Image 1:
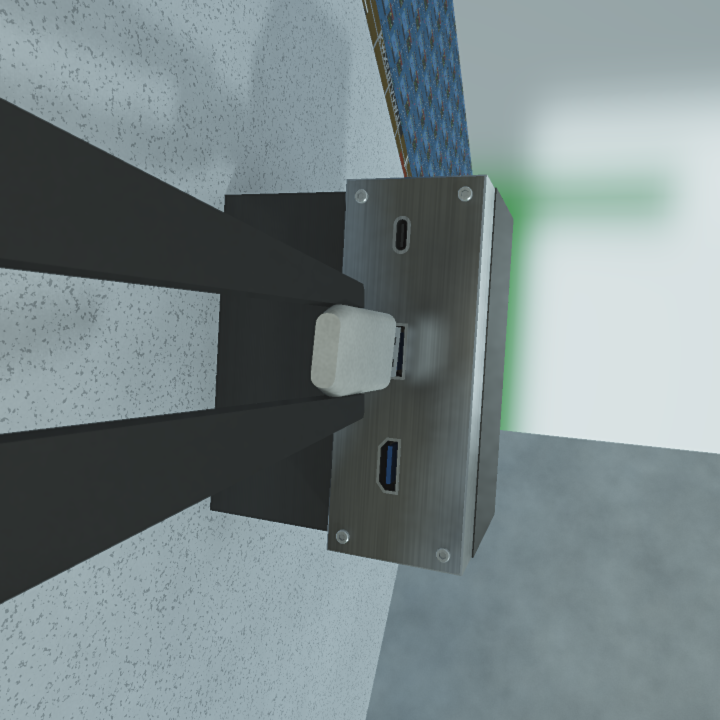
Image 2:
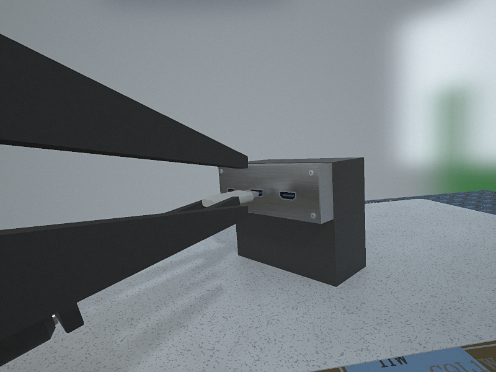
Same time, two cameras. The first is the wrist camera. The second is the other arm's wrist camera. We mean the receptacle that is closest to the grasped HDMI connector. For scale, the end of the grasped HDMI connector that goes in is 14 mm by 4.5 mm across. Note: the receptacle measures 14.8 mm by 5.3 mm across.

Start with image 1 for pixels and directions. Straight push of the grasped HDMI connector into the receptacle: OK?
No. Twist the grasped HDMI connector 2° counterclockwise, as seen from its back end. Then guide it straight in.
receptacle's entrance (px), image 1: [394, 351]
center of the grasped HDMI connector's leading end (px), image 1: [391, 351]
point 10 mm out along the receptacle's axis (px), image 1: [384, 351]
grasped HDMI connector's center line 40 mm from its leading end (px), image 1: [336, 350]
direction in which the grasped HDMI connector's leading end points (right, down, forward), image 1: [0.34, 0.00, 0.94]
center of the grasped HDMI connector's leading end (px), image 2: [253, 193]
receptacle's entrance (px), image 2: [256, 192]
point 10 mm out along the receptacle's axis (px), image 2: [247, 194]
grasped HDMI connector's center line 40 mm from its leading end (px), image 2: [214, 202]
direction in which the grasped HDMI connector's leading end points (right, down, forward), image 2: [0.73, -0.15, 0.66]
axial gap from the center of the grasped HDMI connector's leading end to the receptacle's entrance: 4 mm
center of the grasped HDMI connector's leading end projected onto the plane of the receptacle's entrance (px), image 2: [256, 192]
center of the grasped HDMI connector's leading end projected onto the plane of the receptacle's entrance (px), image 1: [394, 351]
